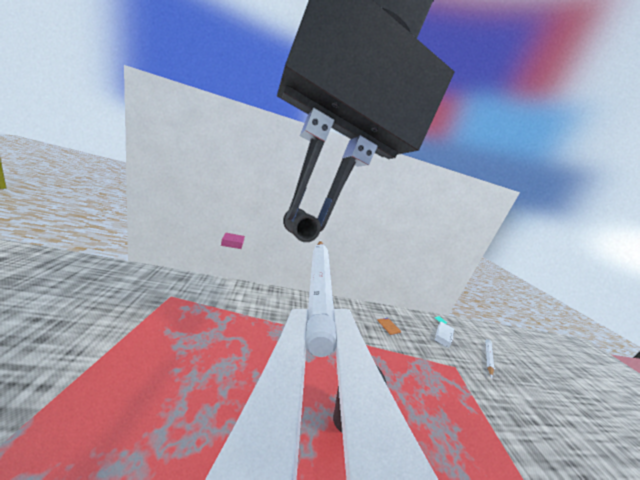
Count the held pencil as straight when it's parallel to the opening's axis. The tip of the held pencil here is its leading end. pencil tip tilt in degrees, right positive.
17
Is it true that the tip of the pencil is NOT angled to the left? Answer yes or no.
yes
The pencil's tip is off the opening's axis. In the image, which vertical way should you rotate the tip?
Down
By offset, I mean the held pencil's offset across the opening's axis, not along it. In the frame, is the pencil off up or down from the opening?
down
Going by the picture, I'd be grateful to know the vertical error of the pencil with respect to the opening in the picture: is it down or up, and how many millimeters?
Down, 4.3 mm
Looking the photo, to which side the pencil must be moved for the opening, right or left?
Left
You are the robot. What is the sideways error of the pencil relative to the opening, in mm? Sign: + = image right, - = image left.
+3.3 mm
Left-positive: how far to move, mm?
3.3 mm
